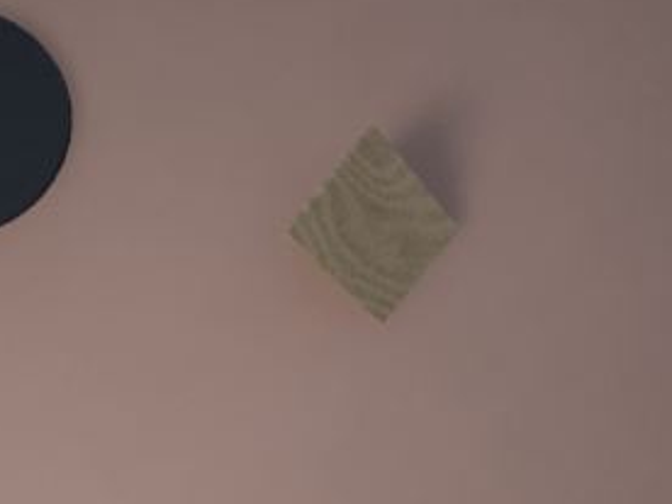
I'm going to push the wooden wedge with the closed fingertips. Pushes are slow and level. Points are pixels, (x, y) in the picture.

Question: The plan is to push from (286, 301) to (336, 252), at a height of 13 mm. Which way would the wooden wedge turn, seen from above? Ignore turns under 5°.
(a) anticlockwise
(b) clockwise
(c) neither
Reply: c
